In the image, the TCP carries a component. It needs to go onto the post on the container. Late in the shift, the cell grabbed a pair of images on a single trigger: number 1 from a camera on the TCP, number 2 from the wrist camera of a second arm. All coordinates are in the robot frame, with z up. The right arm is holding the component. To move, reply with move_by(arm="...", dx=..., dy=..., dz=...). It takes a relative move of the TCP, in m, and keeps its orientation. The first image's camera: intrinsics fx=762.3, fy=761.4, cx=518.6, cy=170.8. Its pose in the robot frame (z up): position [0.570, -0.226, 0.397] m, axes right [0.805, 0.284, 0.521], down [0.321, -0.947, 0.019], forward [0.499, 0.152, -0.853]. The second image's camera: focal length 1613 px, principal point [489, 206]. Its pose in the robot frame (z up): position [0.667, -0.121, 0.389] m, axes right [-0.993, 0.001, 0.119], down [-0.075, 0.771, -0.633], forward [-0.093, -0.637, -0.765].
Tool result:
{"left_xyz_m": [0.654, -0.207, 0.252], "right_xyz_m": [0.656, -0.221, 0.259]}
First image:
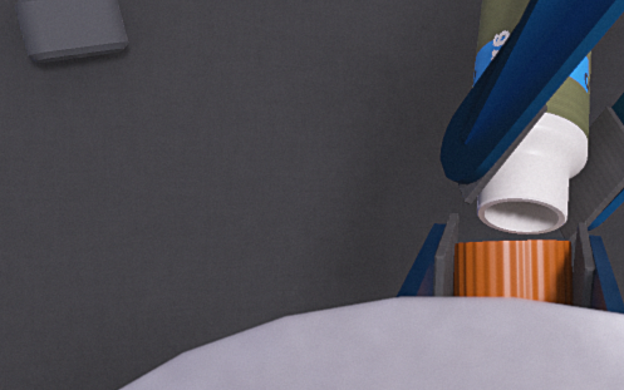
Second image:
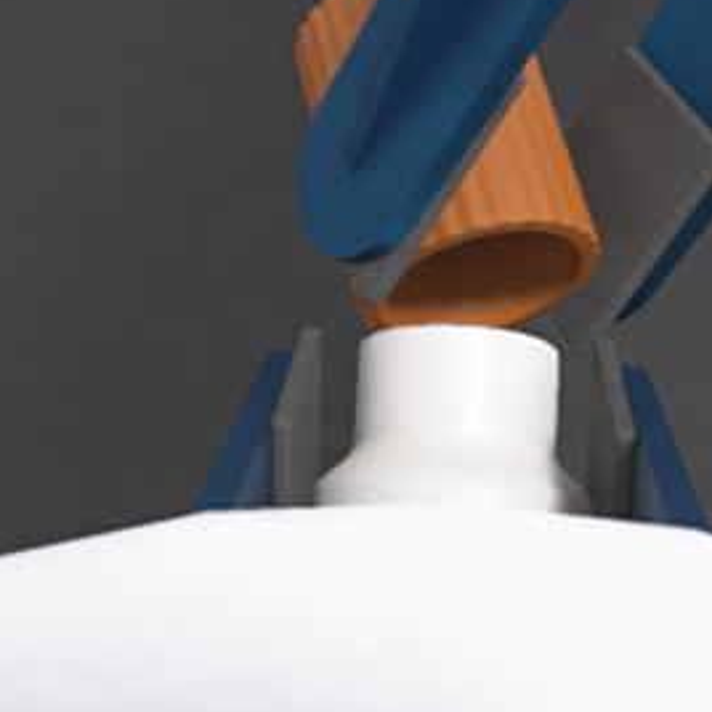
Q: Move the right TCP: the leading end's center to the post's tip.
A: move_by(arm="right", dx=0.002, dy=0.006, dz=-0.002)
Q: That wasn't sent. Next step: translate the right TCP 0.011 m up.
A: move_by(arm="right", dx=0.000, dy=0.000, dz=0.011)
